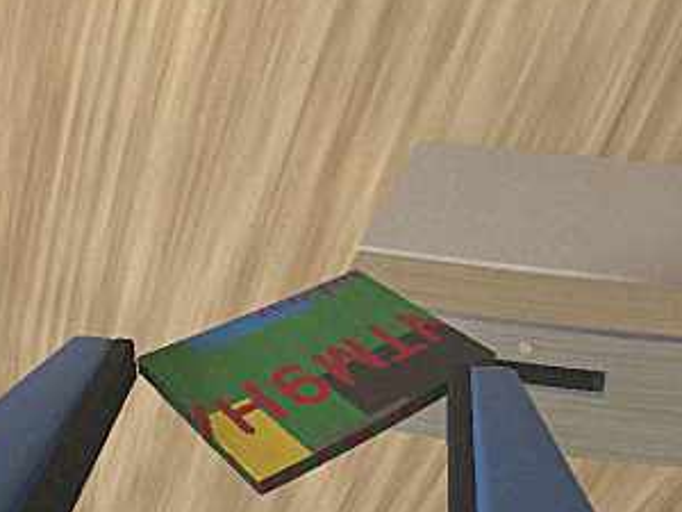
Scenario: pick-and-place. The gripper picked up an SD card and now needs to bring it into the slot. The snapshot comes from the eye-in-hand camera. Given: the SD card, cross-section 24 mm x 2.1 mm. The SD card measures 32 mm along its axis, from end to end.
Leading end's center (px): (422, 315)
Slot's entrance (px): (522, 375)
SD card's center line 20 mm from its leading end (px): (287, 380)
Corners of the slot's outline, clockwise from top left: (441, 354), (607, 374), (603, 395), (440, 374)
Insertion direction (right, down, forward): [0.30, -0.26, 0.92]
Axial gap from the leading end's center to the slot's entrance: 24.2 mm
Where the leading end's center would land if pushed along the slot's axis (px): (458, 225)
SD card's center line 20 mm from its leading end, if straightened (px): (379, 416)
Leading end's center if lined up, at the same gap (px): (499, 479)
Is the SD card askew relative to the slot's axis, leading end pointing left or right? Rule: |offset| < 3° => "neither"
Right
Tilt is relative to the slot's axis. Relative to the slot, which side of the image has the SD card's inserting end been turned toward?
Right
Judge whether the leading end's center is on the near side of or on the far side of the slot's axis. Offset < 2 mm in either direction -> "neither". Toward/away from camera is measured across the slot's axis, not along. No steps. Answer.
Near side
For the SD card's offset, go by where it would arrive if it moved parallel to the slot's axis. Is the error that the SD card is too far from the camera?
No
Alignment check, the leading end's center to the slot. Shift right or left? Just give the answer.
Right
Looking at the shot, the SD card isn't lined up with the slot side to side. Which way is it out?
Left
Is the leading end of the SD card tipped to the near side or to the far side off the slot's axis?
Near side
